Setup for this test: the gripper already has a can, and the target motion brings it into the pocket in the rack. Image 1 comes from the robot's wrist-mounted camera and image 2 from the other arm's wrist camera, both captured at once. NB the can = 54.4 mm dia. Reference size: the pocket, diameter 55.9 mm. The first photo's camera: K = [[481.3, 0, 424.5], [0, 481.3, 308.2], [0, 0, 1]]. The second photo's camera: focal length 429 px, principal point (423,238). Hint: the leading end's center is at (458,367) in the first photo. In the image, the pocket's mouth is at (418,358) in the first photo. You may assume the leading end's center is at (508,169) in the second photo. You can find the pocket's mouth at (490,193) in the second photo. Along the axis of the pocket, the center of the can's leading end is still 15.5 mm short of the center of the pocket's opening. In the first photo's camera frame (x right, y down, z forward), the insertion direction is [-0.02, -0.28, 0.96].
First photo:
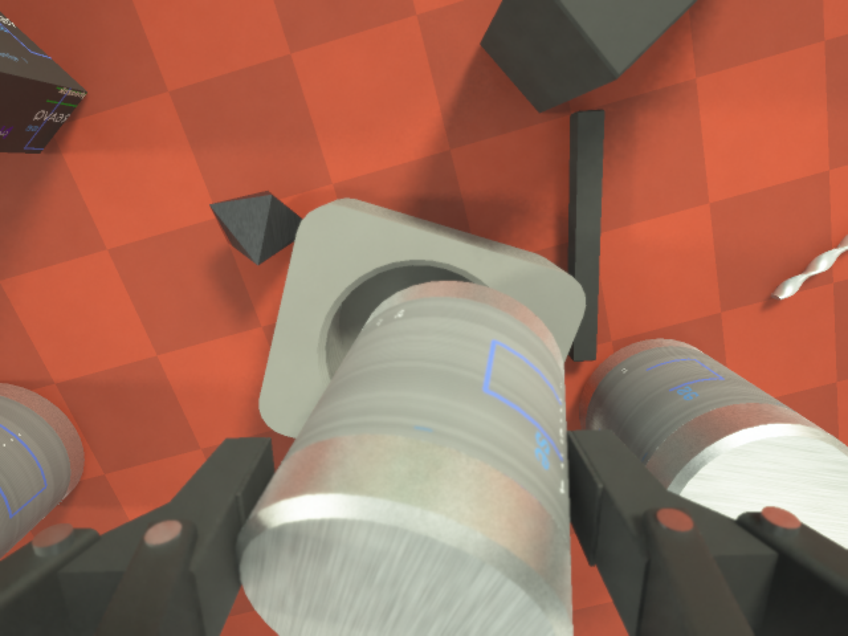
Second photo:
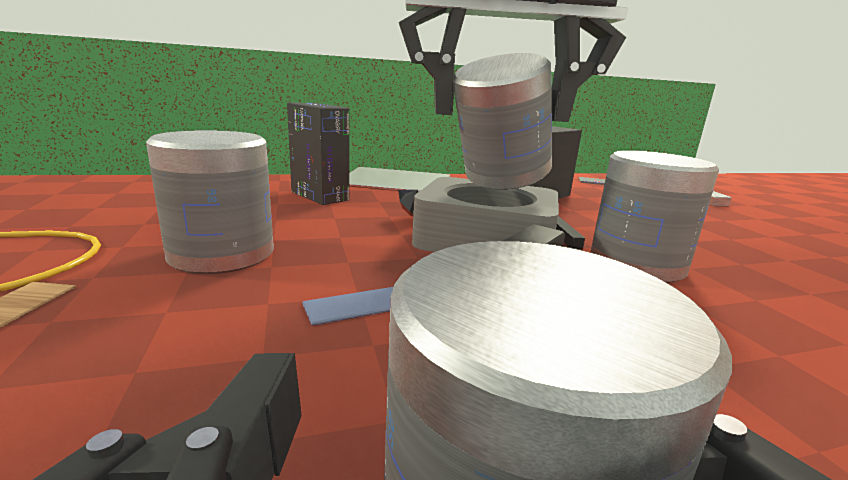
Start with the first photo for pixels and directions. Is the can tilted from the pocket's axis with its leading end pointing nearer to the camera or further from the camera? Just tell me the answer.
nearer

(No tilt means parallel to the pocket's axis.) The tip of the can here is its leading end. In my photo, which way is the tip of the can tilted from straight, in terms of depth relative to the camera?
Toward the camera

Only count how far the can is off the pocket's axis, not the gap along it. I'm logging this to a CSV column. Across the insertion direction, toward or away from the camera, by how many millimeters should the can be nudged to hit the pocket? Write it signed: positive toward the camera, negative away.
-2.4

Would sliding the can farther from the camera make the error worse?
No

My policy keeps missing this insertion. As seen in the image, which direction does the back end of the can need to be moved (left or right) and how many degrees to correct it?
Right, 15 degrees

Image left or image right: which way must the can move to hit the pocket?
Image left

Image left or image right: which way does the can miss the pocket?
Image right
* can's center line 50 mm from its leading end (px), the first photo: (413,537)
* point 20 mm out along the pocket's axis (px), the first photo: (418,388)
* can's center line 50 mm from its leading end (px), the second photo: (502,92)
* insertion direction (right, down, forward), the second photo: [-0.06, 0.94, 0.35]
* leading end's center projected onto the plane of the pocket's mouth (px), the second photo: (505,193)
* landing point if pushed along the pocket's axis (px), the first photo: (453,347)
